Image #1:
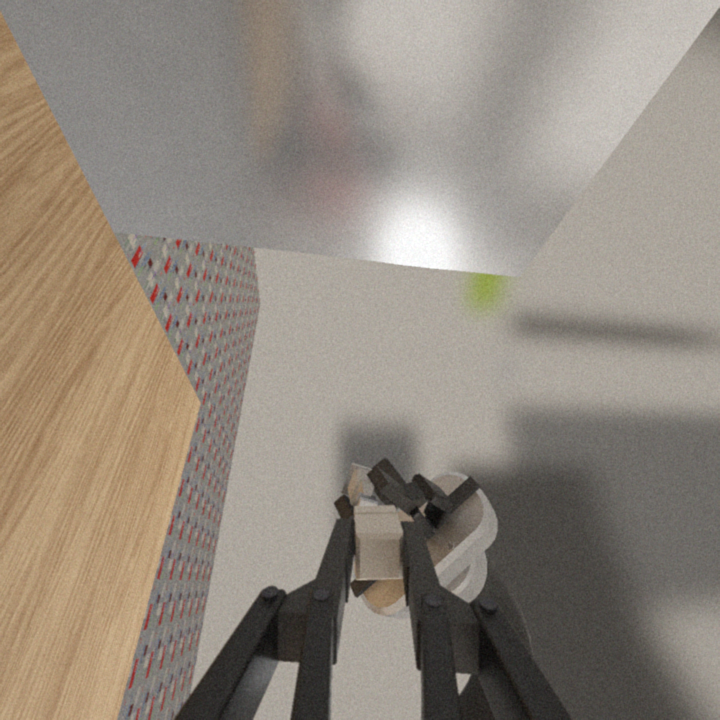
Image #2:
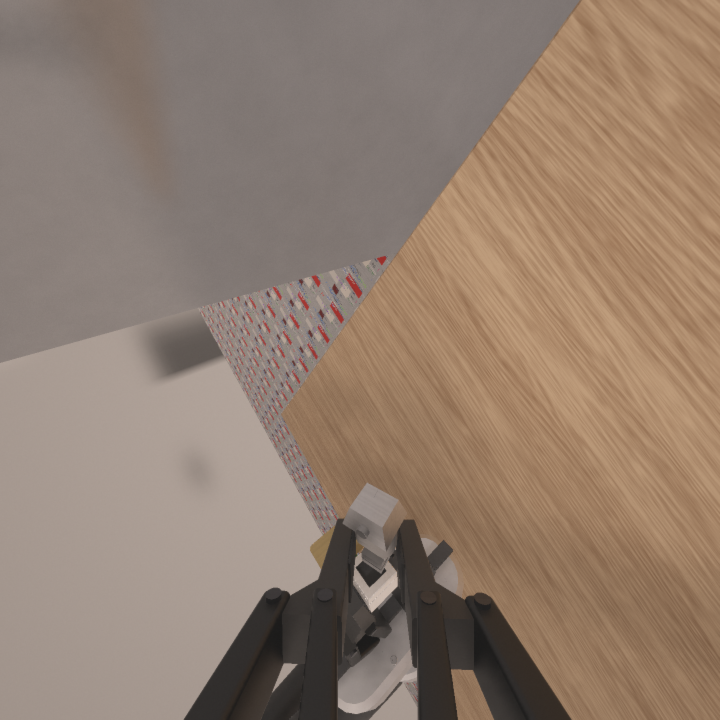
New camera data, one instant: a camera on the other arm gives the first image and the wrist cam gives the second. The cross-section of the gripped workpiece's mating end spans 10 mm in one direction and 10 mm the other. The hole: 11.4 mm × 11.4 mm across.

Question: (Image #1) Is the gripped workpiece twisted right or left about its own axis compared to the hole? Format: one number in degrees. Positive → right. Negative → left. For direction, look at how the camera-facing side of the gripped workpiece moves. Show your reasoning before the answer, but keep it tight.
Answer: Across its tip, its midline runs from [358, 508] to [374, 512]
Matched to the hole, that would run from [357, 510] to [375, 509]
So it's rolled about 19° right
=> +19
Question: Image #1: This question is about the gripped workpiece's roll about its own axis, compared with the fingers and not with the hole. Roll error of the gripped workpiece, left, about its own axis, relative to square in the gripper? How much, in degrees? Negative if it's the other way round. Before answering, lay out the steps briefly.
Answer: Across its tip, its midline runs from [358, 508] to [374, 512]
Square in the fingers, that would run from [360, 504] to [371, 516]
So it's rolled about 32° left
=> +32
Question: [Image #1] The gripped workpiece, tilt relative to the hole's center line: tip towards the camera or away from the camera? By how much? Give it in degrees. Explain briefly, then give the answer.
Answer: Tip at [366, 510]
30 mm back along its center line: [359, 484]
If it were straight, that would be at [363, 486]
The difference has a component of 2.7 px towards the camera
At about 1.57 px/mm, that's 2.7 / 1.57 = 1.7 mm
Its back end leans asin(1.7 / 30) = 3° that way, so its tip points away from the camera
=> 3° away
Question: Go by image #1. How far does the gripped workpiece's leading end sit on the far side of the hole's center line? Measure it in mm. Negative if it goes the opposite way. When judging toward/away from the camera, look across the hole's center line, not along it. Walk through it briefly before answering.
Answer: Tip at [366, 510], hole at [374, 525]
Gap along the axis ≈ 22.5 mm
Pushed straight in, it lands at [369, 534]
Its miss has a component of 8.5 px away from the camera
Scale that way ≈ 2.11 px/mm
Offset = 8.5 / 2.11 = 4.0 mm
=> +4.0
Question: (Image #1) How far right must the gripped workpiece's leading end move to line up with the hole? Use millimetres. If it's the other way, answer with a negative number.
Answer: +2.8
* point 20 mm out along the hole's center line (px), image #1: [370, 504]
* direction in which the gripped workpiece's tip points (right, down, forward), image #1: [0.12, 0.07, -0.99]
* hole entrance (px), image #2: [370, 569]
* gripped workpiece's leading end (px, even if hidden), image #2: [377, 557]
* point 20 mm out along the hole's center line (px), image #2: [368, 554]
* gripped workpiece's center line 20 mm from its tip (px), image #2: [376, 535]
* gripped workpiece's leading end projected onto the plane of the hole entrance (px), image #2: [379, 573]
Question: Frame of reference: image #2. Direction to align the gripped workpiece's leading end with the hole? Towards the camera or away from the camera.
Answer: away
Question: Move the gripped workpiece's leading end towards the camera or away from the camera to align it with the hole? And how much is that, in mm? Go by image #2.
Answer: 2.8 mm away
